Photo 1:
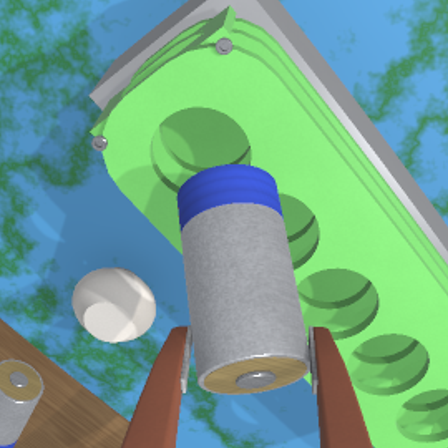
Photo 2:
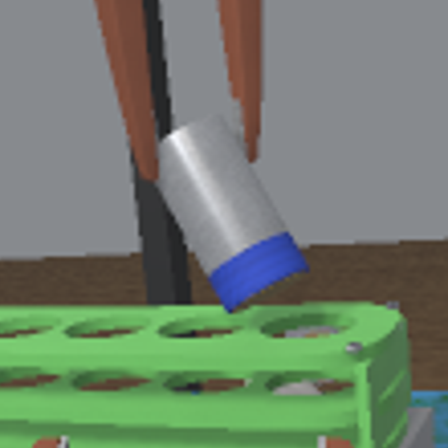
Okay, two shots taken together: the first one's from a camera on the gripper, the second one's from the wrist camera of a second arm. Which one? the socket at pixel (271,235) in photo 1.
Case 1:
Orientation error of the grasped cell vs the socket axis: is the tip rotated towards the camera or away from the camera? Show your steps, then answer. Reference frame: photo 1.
If it were straight, the grasped cell would be seen about 28° from end-on
It's seen about 56° from end-on
Its back end leans 56 - 28 = 28° away from the camera, so its tip points towards the camera
Answer: Towards
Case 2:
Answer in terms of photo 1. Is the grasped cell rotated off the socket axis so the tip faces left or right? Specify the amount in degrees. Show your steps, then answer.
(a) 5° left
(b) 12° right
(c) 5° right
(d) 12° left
Tip at (226, 193)
50 mm back along its center line: (255, 377)
If it were straight, that would be at (209, 312)
The difference has a component of 50.2 px right
At about 4.75 px/mm, that's 50.2 / 4.75 = 10.6 mm
Its back end leans asin(10.6 / 50) = 12° that way, so its tip points left
Answer: d
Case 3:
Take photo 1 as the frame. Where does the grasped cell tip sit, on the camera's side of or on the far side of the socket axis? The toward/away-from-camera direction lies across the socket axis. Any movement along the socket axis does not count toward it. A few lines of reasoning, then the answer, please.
Photo 1: tip at (226, 193), socket at (271, 235)
Photo 2: tip at (269, 292), socket at (204, 326)
Let g be the gap along the axis, d the offset away from photo 1's camera, and s the offset to the right in photo 1
s ≈ -12.9 mm
In photo 1 it looks -10.5 mm out along the axis: 0.52 g + 0.85 d + 0.05 s = -10.5
In photo 2 it looks 7.3 mm out along the axis: 0.97 g + 0.21 d - 0.09 s = 7.3
Solving: g = 10.2 mm, d = -17.8 mm
Answer: Camera's side
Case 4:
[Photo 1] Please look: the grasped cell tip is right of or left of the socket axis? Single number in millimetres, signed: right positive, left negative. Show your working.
Tip at (226, 193), socket at (271, 235)
Gap along the axis ≈ 10.2 mm
Pushed straight in, it lands at (229, 175)
Its miss has a component of 46.7 px left
Scale that way ≈ 3.61 px/mm
Offset = 46.7 / 3.61 = 12.9 mm
Answer: -12.9
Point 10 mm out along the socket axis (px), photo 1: (270, 254)
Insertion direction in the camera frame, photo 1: [0.02, -0.49, 0.87]
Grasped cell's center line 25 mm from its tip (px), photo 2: (226, 214)
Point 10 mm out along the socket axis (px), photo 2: (200, 292)
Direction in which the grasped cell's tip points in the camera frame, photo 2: [0.48, 0.86, -0.18]
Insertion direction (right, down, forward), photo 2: [0.10, 0.98, 0.17]
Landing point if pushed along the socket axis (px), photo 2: (273, 328)
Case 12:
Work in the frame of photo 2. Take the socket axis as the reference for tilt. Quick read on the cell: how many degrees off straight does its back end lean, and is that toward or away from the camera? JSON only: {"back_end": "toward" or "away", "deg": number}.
{"back_end": "away", "deg": 20}
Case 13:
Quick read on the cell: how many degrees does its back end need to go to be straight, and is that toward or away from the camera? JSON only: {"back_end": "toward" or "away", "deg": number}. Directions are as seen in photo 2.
{"back_end": "toward", "deg": 20}
